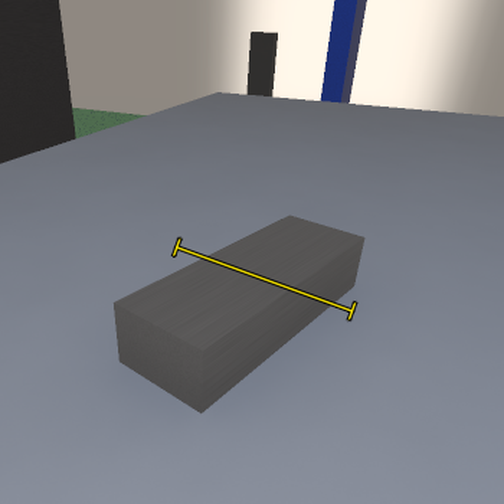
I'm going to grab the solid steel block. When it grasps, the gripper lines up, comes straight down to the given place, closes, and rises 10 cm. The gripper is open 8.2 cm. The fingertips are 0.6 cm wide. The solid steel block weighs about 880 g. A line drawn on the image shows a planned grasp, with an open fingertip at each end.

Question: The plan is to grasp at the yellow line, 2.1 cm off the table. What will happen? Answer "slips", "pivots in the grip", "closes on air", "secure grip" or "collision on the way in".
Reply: secure grip
